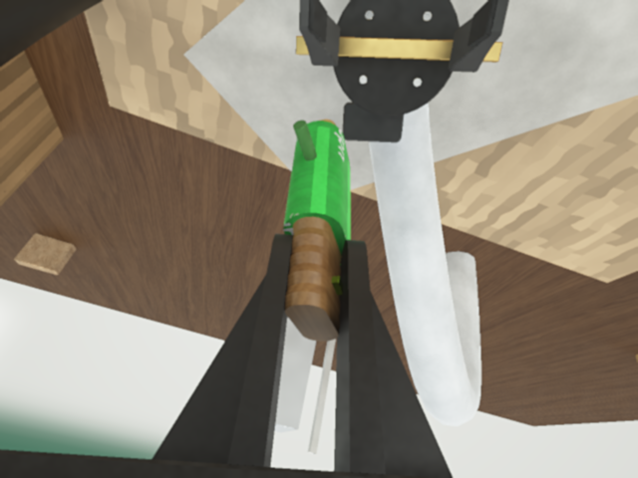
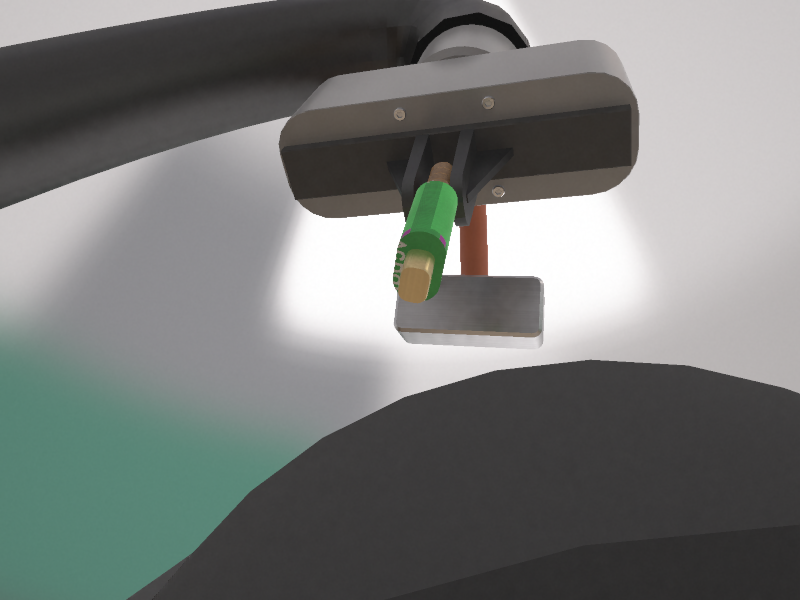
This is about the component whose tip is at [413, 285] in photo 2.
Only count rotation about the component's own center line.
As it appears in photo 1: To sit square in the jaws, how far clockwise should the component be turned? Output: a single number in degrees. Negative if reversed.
+19
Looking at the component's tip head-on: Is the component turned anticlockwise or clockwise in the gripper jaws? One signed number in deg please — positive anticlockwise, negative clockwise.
-19
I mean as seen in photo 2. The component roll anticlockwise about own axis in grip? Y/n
no
